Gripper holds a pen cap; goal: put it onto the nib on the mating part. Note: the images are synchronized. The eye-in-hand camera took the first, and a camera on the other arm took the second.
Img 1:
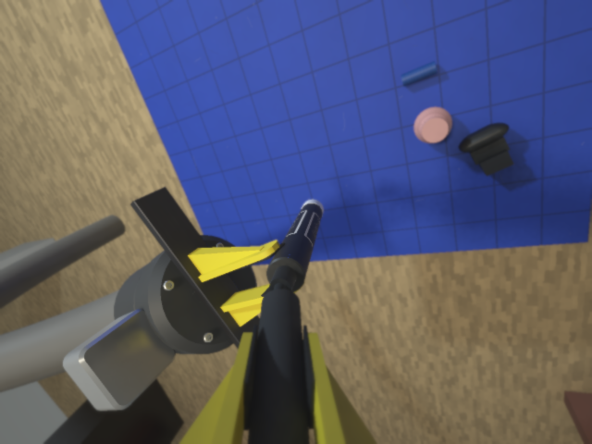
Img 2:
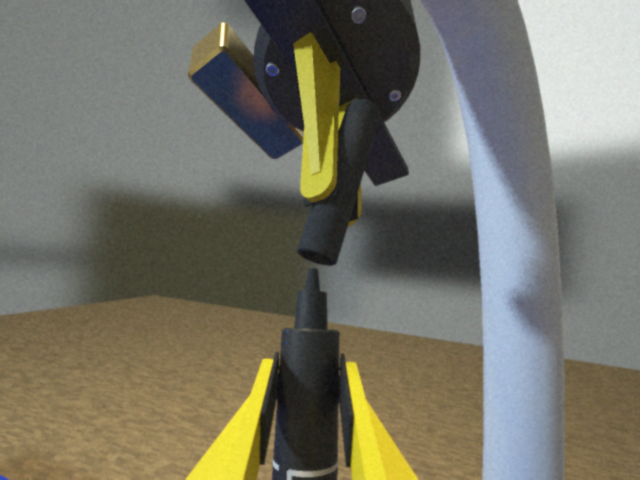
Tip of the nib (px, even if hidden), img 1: [276, 298]
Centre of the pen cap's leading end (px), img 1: [280, 303]
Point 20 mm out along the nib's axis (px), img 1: [259, 338]
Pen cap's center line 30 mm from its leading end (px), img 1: [279, 400]
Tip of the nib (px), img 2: [313, 269]
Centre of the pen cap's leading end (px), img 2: [316, 258]
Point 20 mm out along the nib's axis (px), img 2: [315, 201]
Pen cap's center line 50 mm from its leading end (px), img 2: [360, 122]
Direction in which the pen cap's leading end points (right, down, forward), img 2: [-0.29, 0.90, -0.33]
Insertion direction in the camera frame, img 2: [-0.03, 0.96, -0.29]
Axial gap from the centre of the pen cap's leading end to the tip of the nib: 3.7 mm
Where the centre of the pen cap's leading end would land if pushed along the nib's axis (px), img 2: [315, 270]
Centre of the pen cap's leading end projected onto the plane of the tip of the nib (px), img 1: [283, 297]
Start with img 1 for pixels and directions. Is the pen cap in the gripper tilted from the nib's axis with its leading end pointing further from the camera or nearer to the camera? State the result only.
Nearer
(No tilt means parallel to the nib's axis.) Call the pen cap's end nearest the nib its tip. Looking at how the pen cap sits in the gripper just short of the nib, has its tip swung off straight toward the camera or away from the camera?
Its tip has swung 7° toward the camera.
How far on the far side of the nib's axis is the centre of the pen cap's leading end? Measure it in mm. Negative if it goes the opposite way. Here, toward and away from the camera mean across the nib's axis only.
-1.4
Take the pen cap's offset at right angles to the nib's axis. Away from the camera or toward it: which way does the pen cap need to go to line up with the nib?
away
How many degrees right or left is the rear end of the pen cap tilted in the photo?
14° right.
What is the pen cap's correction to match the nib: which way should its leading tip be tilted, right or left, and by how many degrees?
Right, 14 degrees
